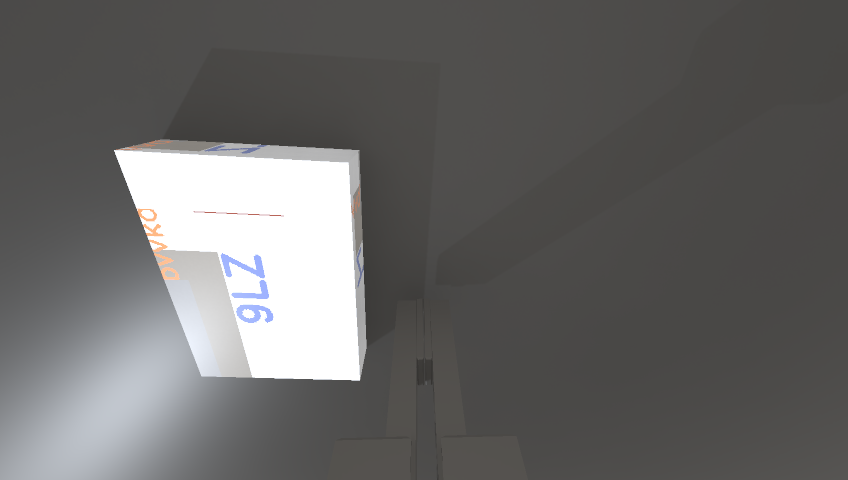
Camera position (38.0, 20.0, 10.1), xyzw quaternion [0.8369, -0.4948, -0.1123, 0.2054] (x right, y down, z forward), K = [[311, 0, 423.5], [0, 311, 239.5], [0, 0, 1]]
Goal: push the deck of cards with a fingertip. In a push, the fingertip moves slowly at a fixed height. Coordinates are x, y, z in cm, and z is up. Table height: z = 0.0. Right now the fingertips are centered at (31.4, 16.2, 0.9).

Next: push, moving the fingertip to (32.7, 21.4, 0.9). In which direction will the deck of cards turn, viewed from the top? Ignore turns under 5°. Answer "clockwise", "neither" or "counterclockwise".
counterclockwise
